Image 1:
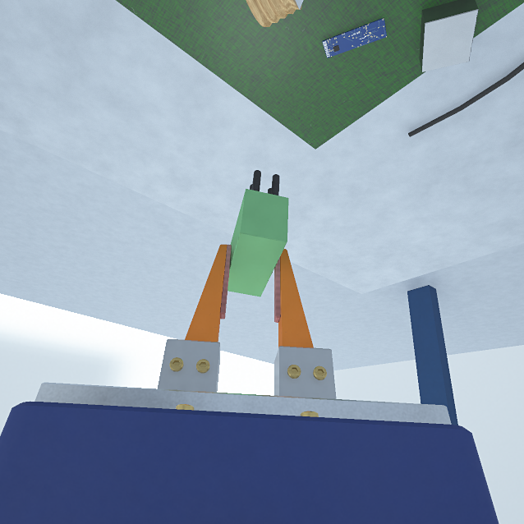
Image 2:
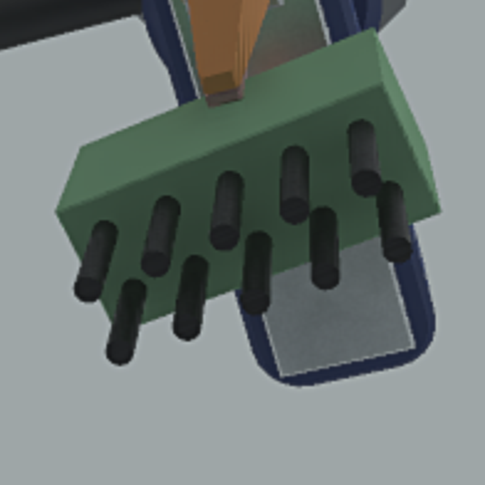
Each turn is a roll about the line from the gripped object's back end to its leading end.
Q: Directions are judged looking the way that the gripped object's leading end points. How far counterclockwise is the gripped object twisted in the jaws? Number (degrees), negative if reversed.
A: -8

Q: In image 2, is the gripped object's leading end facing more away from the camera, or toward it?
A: toward

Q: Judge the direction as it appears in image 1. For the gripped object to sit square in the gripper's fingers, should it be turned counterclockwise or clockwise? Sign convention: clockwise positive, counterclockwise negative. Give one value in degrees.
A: -8
